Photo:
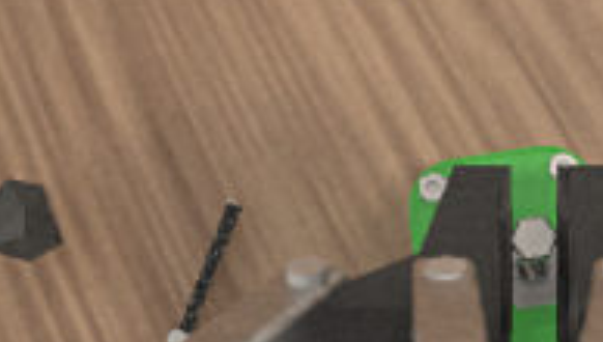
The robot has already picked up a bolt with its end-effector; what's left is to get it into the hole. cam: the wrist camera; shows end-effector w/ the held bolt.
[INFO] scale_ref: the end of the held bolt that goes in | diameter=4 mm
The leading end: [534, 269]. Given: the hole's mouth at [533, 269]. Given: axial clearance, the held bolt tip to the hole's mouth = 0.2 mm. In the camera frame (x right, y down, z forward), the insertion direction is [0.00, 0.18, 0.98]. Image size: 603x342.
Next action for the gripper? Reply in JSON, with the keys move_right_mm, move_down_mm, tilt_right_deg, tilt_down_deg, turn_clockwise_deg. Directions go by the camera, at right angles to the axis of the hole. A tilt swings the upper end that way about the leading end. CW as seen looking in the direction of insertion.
{"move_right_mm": -0.2, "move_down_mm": 0.0, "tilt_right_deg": 0, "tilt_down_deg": 0, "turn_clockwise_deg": 0}
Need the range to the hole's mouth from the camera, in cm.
17.4 cm
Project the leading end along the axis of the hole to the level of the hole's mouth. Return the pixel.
[534, 269]
